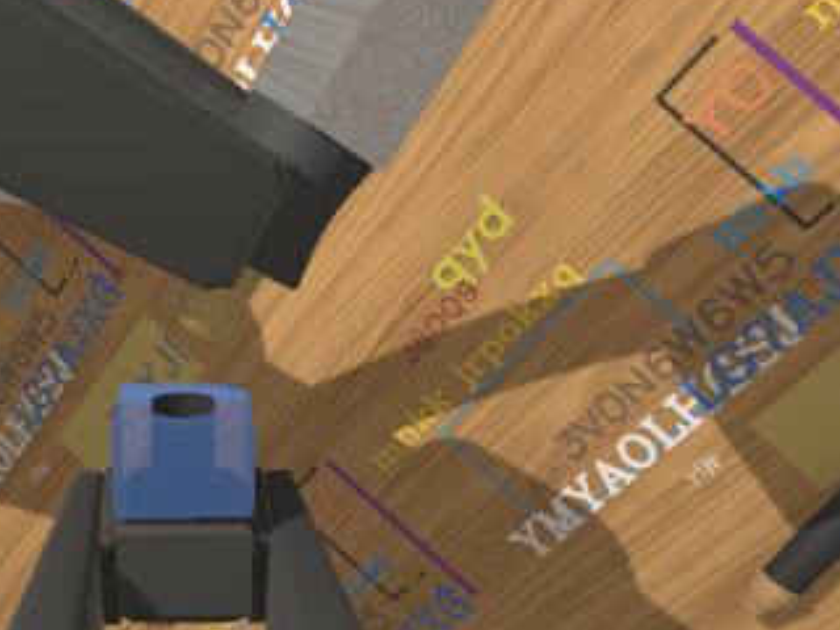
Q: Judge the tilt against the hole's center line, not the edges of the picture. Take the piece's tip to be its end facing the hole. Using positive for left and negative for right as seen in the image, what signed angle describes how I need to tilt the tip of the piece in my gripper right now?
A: -31°
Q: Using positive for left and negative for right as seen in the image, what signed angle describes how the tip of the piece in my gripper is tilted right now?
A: 31°
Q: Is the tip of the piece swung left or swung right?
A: It's swung left.
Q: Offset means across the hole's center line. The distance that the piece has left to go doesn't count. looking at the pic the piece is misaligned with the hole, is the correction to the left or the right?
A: to the left
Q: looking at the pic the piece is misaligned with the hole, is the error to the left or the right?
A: to the right
